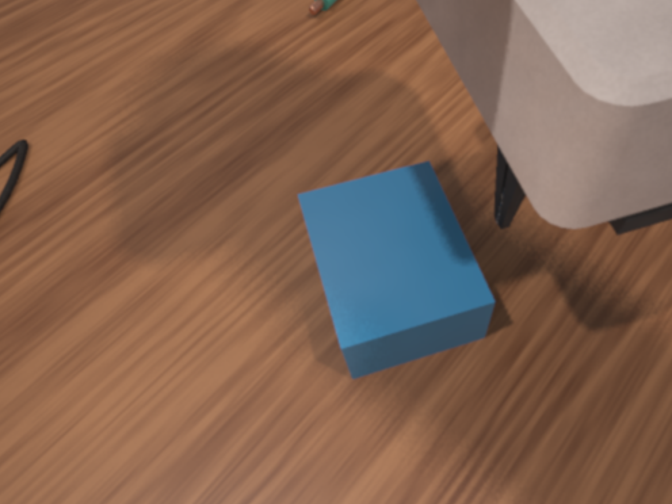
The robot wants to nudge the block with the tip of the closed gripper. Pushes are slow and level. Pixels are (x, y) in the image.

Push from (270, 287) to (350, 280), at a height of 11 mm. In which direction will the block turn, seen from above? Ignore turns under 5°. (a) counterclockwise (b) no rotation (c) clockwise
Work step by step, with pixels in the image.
In the image, it goes mostly right.
The center of mass is at (391, 266). Projected to the push's height, it's at (392, 272).
The push's line passes through the center of mass.
Pushing right, through the center of mass, slides it with almost no turn.
Answer: b
